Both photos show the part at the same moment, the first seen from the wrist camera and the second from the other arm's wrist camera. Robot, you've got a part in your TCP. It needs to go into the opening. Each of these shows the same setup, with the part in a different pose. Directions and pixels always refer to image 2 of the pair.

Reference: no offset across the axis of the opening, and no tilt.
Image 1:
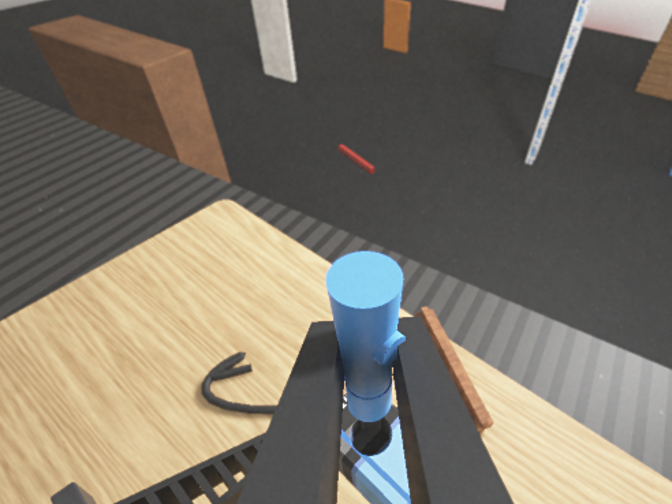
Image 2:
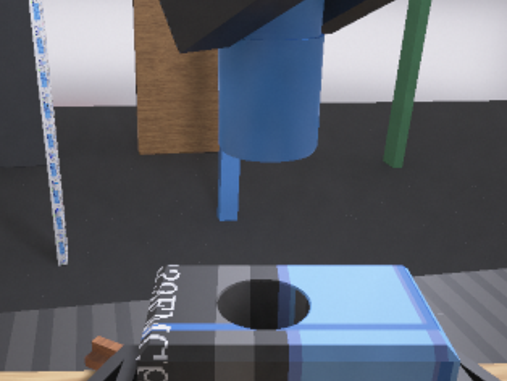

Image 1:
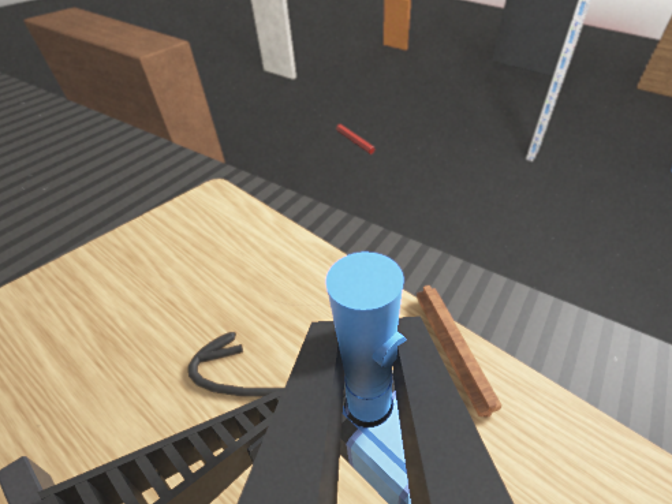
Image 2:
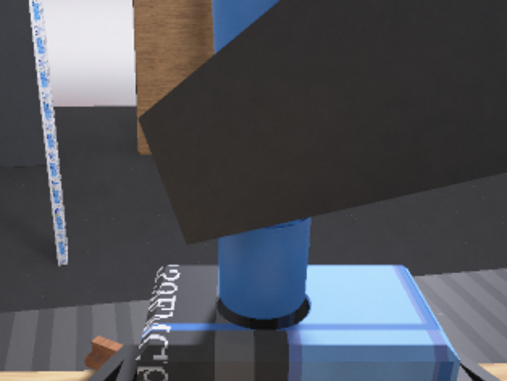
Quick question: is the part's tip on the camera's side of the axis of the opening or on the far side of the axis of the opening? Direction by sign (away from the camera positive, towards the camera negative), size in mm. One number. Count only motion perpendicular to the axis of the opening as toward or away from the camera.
0.3
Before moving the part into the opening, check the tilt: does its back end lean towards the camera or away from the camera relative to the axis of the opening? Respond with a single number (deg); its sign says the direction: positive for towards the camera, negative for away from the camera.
0
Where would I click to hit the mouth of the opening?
(263, 302)
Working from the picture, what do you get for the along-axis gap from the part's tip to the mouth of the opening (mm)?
0.8 mm

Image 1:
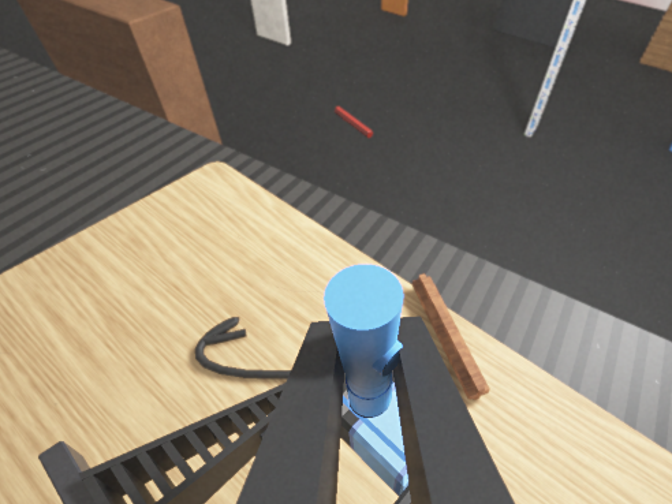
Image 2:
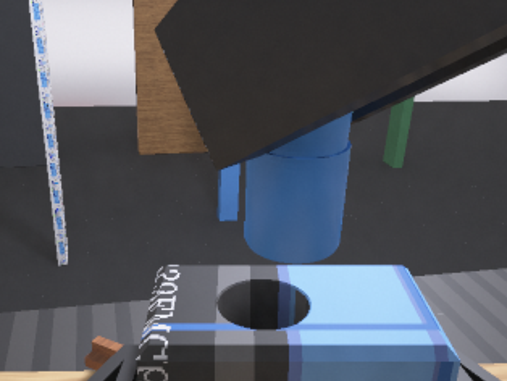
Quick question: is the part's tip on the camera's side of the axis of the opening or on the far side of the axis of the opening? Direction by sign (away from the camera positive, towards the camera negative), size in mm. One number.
-2.5
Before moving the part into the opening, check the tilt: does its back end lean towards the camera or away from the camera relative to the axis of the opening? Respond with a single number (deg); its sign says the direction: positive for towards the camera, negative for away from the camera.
3
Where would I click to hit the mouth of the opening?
(263, 302)
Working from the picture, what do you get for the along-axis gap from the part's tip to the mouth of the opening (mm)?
10.8 mm

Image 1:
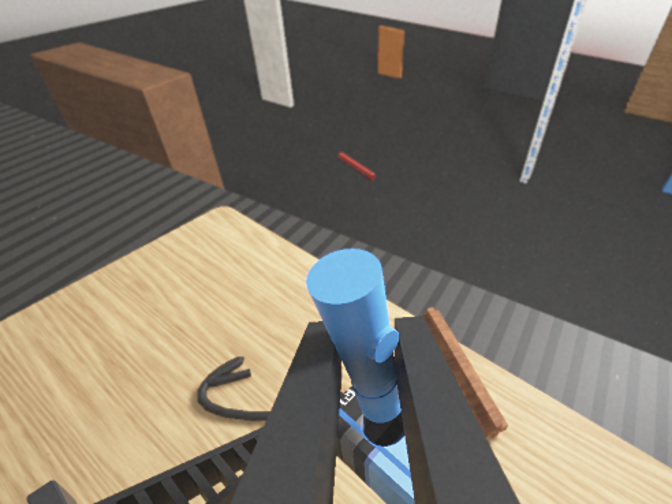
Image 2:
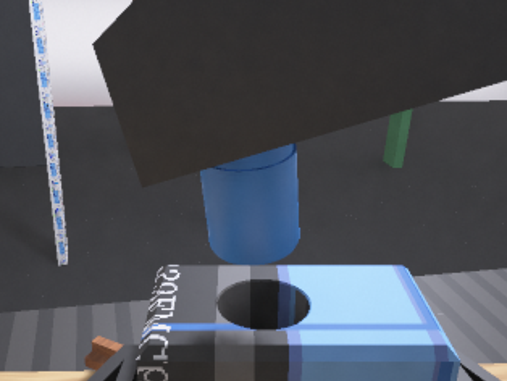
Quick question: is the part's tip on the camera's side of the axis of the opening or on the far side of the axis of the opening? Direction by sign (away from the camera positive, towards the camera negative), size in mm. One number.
0.5
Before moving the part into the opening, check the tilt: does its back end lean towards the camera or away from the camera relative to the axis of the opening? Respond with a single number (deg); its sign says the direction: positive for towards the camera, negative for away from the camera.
7
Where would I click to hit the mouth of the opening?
(263, 302)
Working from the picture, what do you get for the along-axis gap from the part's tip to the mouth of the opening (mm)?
9.2 mm
